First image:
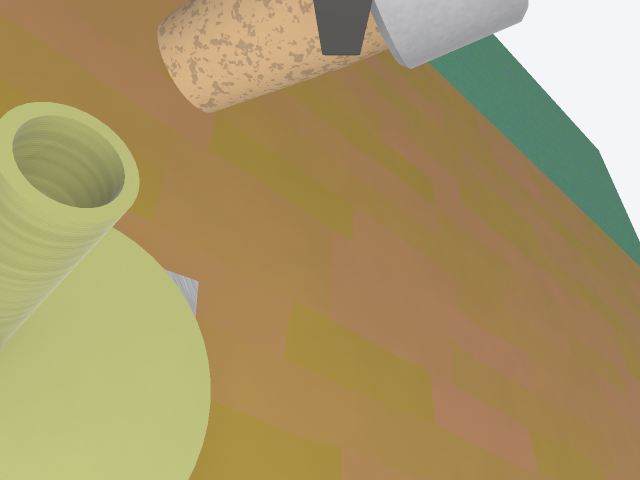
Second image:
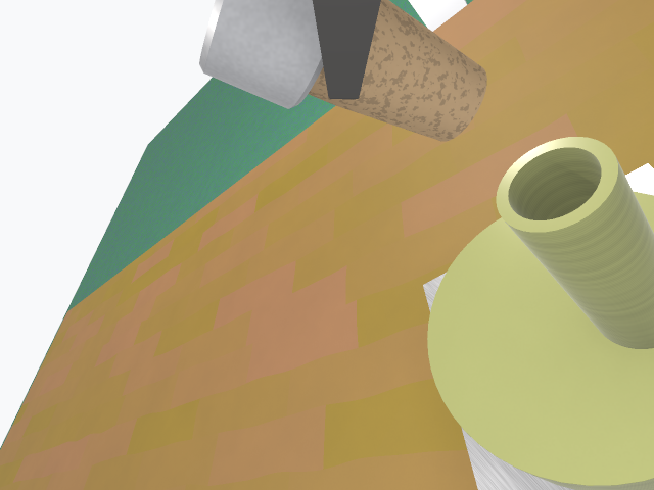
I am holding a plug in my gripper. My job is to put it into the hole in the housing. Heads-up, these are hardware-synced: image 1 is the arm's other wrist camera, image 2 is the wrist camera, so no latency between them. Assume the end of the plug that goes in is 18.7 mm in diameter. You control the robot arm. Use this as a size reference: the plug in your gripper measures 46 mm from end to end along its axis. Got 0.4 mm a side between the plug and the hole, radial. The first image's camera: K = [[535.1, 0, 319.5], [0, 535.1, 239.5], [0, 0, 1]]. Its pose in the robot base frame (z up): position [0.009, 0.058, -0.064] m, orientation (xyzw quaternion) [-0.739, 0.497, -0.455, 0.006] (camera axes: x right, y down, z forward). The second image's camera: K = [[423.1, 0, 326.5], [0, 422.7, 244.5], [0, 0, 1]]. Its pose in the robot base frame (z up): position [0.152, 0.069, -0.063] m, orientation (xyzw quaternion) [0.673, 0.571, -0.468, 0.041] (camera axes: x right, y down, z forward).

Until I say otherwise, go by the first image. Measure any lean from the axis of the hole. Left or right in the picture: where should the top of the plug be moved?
Left
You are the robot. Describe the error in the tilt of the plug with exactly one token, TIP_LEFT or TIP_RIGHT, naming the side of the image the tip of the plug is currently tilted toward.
TIP_LEFT
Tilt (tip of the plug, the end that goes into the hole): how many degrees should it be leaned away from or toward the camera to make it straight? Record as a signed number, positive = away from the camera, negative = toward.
5°
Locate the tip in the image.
(191, 65)
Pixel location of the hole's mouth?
(72, 160)
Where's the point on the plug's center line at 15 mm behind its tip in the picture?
(277, 22)
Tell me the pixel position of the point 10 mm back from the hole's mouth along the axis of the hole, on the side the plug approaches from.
(95, 128)
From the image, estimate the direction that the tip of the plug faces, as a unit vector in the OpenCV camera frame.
[-0.89, 0.29, 0.35]
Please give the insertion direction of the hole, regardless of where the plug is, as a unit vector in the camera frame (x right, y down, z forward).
[-0.67, 0.46, 0.59]
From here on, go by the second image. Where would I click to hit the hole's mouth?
(551, 183)
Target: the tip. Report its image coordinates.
(458, 104)
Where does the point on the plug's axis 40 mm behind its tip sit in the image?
(258, 3)
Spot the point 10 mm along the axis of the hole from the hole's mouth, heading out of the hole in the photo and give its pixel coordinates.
(533, 156)
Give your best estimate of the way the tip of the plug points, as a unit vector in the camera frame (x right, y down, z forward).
[0.89, 0.28, 0.35]
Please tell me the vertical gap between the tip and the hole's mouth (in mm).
31.6 mm
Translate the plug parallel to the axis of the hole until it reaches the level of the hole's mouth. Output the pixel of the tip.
(526, 194)
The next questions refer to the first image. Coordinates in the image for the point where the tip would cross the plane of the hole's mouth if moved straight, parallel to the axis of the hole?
(101, 176)
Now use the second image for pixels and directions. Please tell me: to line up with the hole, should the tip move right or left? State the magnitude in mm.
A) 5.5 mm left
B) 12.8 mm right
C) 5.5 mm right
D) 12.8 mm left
C
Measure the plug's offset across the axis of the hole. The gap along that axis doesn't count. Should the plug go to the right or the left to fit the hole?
It should go to the right.
